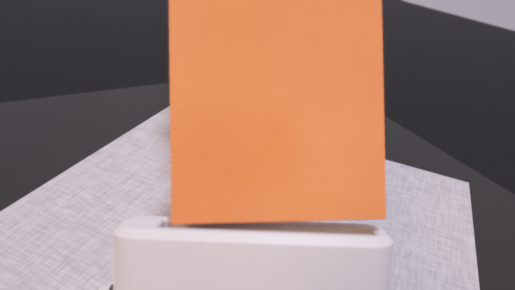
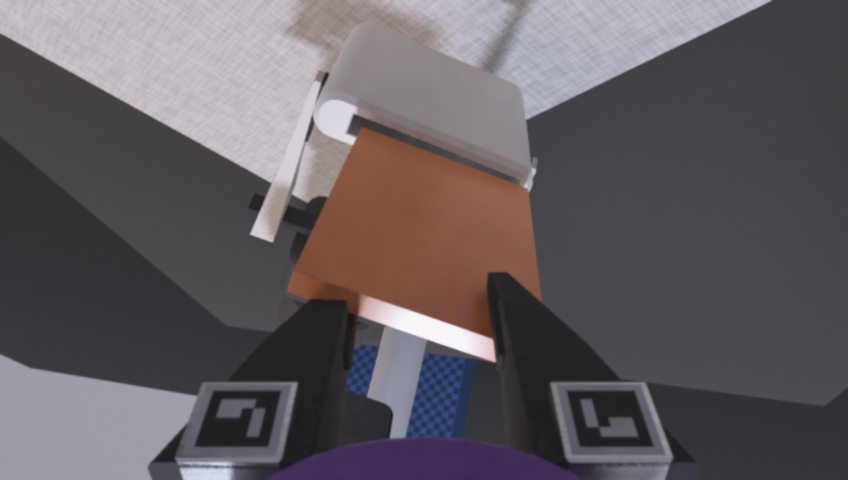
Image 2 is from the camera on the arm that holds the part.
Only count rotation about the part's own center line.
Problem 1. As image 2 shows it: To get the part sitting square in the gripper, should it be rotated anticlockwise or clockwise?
Anticlockwise
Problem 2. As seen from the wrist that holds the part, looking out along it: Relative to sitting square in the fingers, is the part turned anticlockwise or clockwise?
Clockwise
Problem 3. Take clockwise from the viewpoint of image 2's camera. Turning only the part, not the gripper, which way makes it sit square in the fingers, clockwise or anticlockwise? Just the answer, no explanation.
Anticlockwise
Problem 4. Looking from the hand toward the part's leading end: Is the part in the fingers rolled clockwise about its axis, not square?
Yes
